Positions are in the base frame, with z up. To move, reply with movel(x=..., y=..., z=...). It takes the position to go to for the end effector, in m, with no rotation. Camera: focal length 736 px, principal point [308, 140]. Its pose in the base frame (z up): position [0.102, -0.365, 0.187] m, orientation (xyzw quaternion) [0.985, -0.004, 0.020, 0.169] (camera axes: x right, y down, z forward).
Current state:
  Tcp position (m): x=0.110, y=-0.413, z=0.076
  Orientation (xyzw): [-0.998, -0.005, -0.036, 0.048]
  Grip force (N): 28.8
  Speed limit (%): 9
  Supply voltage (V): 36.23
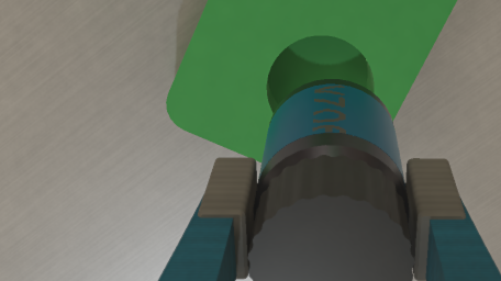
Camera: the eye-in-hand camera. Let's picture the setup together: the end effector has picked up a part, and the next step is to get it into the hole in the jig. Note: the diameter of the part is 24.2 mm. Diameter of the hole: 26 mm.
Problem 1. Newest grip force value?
28.8 N
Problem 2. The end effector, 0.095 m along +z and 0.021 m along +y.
movel(x=0.110, y=-0.392, z=0.171)
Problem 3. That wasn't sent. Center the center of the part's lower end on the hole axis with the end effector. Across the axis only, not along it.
movel(x=0.110, y=-0.414, z=0.076)
